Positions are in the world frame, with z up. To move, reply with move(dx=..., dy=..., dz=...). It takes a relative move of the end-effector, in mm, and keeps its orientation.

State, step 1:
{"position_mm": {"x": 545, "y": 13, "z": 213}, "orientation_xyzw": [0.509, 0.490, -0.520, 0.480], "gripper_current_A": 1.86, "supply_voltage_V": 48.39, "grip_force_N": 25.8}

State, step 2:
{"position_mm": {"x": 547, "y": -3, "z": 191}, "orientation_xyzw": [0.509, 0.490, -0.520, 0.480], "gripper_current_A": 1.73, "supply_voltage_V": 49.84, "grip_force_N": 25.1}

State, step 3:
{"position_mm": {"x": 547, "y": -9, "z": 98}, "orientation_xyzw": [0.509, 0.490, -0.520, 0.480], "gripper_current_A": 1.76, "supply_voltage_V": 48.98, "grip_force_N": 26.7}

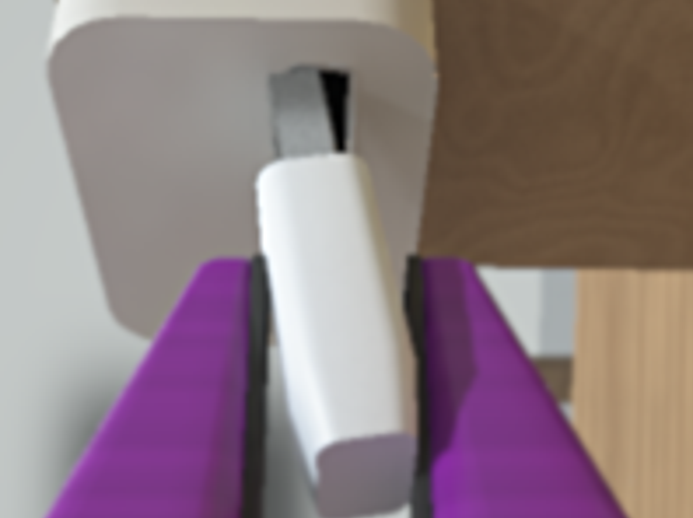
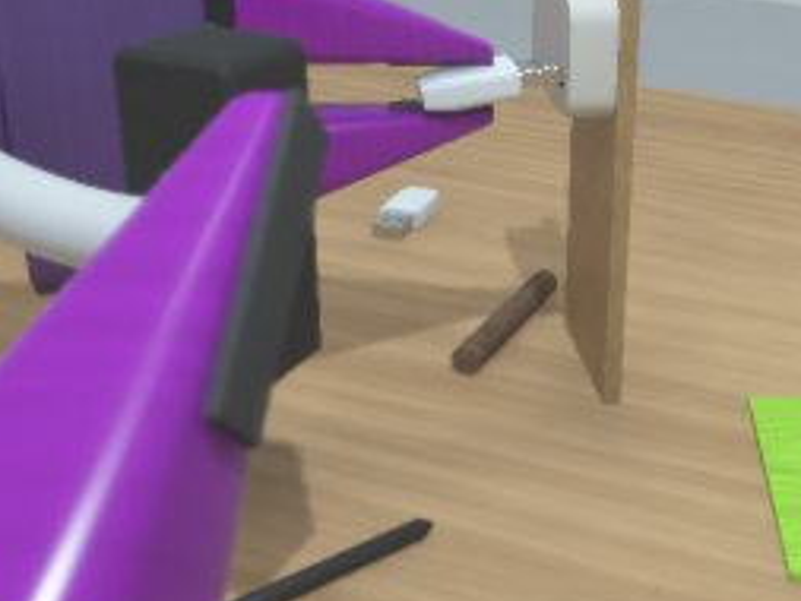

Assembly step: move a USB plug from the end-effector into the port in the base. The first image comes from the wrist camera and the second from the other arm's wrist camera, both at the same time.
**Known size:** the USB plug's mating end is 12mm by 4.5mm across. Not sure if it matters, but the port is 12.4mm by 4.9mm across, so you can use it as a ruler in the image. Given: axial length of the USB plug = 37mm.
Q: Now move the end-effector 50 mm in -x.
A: move(dx=-50, dy=0, dz=0)
